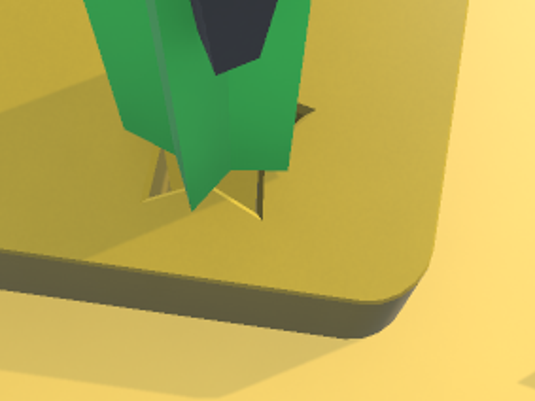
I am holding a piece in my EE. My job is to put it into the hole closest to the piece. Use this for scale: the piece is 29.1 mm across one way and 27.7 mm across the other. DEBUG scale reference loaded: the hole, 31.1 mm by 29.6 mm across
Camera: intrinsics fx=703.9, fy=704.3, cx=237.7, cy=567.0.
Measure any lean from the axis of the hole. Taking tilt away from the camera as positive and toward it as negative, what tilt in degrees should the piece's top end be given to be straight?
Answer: +5°
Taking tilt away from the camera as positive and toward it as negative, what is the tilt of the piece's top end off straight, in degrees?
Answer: -5°
